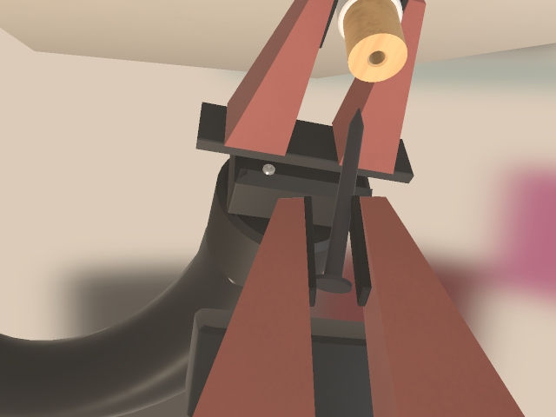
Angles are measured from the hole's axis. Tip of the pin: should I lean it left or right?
Left.
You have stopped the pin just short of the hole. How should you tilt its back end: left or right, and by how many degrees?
Right, 13°
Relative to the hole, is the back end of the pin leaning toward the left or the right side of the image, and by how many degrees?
Toward the left side, 13 degrees
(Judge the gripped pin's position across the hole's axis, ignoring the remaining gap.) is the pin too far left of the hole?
yes
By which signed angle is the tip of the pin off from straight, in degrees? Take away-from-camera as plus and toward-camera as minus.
-2°
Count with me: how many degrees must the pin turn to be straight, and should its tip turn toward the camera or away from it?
2 degrees, away from the camera.
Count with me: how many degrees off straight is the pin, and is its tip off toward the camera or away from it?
2 degrees, toward the camera.
